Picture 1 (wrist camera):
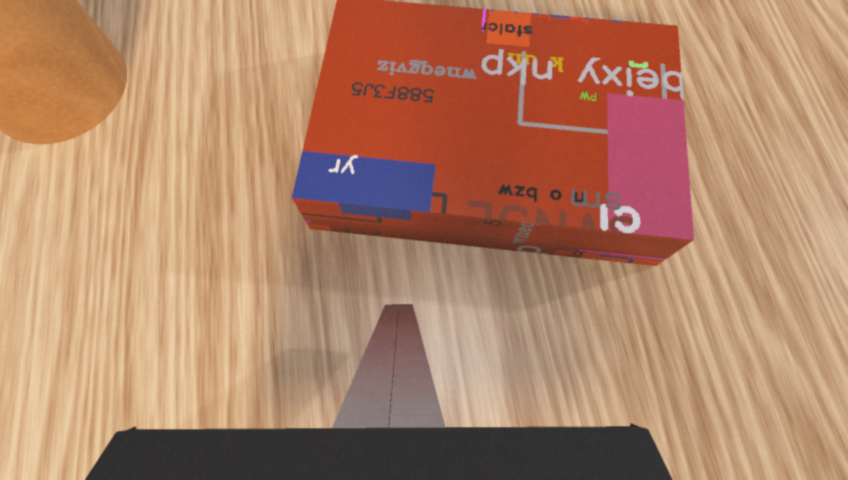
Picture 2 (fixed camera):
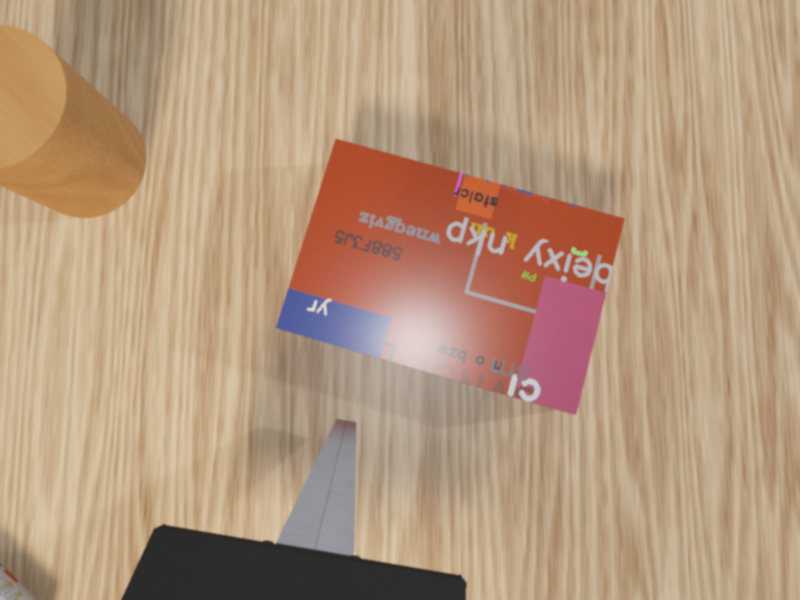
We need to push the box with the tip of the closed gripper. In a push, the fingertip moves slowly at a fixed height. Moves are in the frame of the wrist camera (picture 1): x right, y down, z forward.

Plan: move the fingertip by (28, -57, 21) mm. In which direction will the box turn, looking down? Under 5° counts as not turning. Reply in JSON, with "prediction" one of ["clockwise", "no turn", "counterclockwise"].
{"prediction": "no turn"}

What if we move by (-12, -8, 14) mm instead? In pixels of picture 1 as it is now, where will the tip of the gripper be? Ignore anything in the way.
(371, 290)
